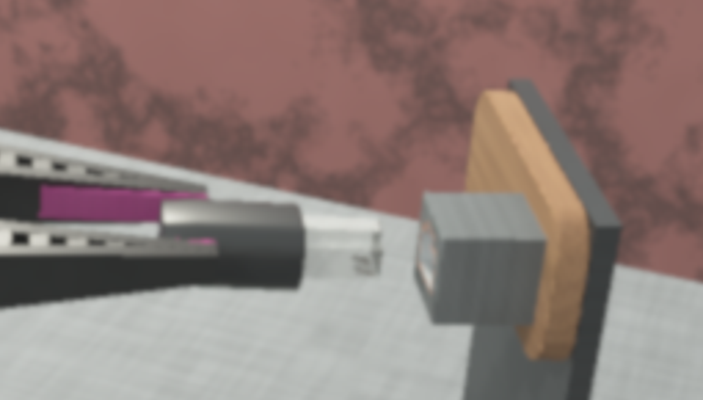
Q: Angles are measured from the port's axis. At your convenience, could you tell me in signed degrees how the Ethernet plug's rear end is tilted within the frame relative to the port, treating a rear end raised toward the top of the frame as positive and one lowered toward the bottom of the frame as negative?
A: +2°

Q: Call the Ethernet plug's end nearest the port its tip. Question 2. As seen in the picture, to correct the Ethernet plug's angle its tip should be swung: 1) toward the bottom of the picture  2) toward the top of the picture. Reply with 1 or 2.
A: 2

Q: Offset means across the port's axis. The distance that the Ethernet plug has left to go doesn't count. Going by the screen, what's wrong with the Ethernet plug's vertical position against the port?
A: It's high

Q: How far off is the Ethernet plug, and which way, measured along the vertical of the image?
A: 1.3 mm toward the top
